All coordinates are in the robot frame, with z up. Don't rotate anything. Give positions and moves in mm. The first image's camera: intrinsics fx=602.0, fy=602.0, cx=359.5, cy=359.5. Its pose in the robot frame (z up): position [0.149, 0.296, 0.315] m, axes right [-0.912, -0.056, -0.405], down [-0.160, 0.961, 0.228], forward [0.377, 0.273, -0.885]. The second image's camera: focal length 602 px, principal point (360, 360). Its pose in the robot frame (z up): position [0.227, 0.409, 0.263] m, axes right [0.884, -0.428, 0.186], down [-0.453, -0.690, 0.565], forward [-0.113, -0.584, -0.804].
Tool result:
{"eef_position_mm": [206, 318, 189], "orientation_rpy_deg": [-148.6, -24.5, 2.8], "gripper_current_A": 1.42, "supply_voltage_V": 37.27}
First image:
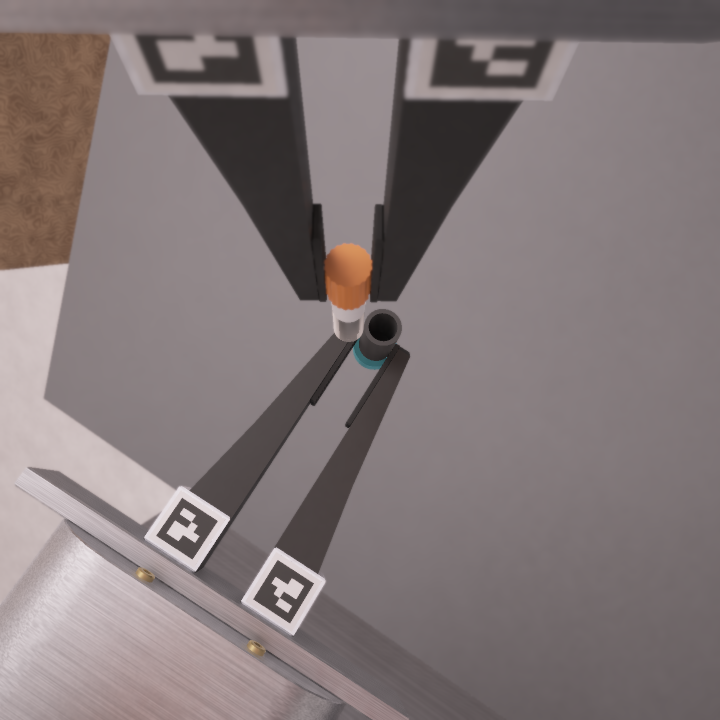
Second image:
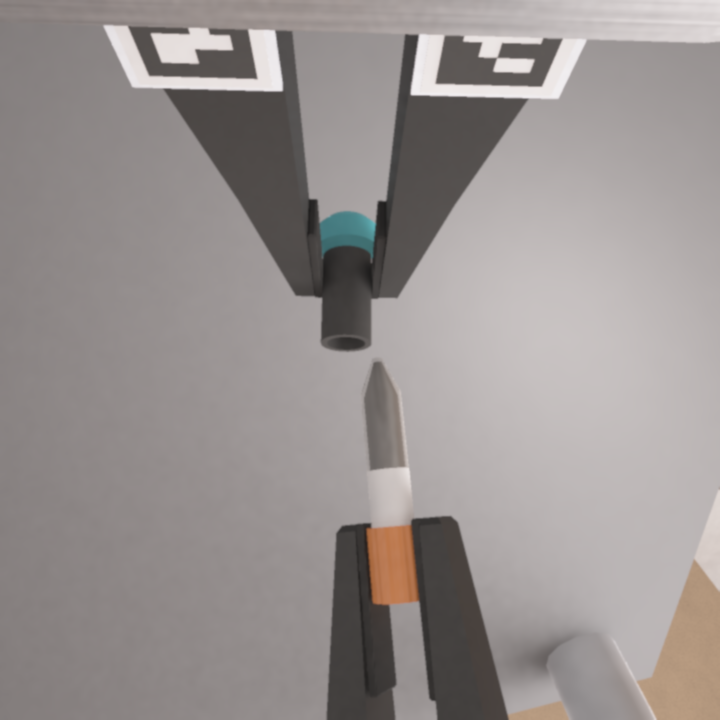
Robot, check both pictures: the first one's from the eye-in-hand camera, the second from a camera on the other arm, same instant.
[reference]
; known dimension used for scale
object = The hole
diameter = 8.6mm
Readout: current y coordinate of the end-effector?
318 mm
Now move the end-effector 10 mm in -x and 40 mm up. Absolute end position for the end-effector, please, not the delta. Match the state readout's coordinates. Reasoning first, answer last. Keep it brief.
Now at [206, 318, 189]
Move by [-10, 0, 40]
x: 206 - 10 = 196
y: 318 + 0 = 318
z: 189 + 40 = 229
=> [196, 318, 229]
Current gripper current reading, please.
1.42 A
